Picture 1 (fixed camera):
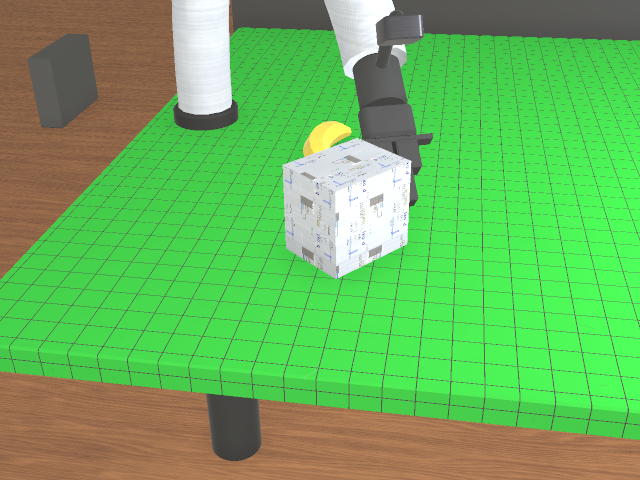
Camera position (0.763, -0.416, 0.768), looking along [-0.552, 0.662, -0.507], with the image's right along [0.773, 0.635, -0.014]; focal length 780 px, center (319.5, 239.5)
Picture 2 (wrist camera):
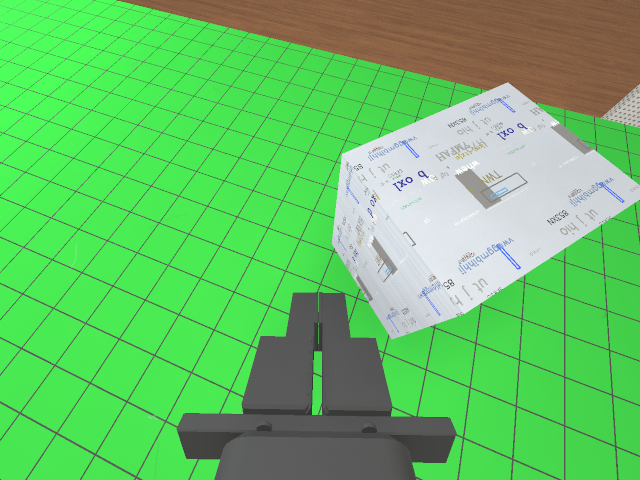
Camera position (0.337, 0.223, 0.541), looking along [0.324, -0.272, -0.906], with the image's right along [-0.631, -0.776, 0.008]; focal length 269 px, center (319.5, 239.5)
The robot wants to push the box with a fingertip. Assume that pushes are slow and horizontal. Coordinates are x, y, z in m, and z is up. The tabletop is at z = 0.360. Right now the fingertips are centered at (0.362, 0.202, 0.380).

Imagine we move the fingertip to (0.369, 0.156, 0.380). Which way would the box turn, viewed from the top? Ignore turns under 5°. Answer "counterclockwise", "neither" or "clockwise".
clockwise
